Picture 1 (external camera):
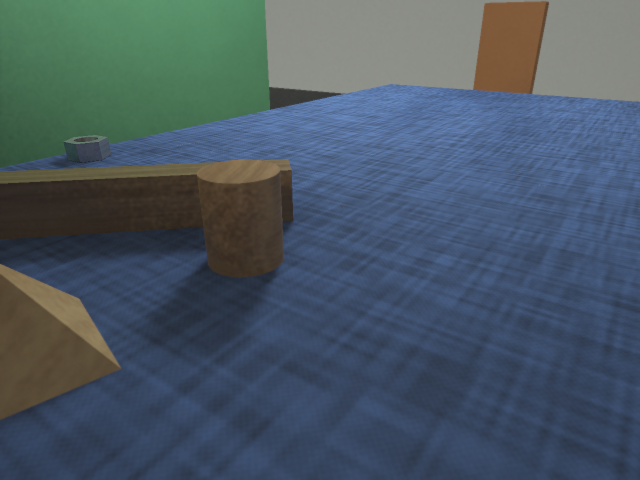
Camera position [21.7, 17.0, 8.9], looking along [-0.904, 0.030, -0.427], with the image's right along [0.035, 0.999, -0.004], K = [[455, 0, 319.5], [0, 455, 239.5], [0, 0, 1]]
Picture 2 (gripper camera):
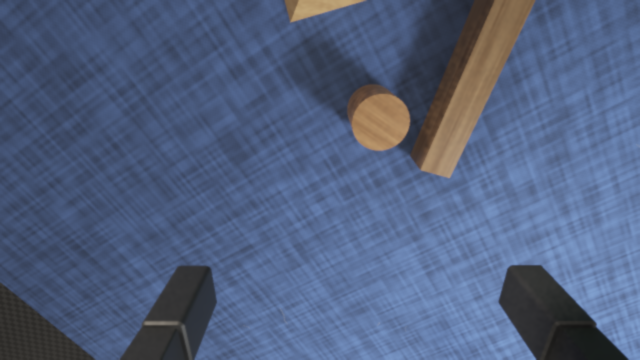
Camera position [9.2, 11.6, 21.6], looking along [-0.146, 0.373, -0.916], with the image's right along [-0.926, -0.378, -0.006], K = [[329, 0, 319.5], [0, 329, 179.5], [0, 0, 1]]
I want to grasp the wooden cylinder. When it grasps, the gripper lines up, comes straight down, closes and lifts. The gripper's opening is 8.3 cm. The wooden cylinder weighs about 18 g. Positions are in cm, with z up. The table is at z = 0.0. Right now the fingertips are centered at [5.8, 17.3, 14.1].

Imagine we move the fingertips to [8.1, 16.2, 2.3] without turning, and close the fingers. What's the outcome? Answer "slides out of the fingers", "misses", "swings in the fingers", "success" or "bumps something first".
bumps something first

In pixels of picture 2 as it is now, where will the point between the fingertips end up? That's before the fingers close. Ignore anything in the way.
[309, 121]

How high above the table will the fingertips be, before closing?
2.3 cm

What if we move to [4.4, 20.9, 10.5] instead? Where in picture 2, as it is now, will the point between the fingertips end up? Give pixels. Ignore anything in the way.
[344, 298]

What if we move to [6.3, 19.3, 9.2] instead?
[316, 237]

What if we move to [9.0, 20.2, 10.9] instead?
[245, 256]

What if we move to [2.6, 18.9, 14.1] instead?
[426, 351]

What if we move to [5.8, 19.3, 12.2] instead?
[329, 287]

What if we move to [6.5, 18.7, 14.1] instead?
[316, 312]
